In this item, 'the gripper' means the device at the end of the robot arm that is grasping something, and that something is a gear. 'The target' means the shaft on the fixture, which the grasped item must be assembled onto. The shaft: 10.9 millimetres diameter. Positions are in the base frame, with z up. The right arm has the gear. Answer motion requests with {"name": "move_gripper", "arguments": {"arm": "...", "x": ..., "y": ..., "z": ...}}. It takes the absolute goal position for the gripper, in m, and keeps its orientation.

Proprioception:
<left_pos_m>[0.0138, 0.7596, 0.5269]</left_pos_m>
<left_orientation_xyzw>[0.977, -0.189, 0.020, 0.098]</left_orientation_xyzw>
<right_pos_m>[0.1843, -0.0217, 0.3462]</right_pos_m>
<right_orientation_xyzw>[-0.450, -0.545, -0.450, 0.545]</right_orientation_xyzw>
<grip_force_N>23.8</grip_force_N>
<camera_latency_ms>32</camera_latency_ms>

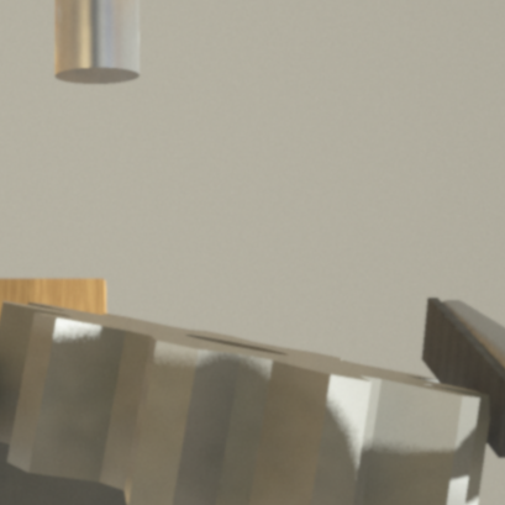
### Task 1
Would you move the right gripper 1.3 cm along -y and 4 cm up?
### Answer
{"name": "move_gripper", "arguments": {"arm": "right", "x": 0.1843, "y": -0.0347, "z": 0.3862}}
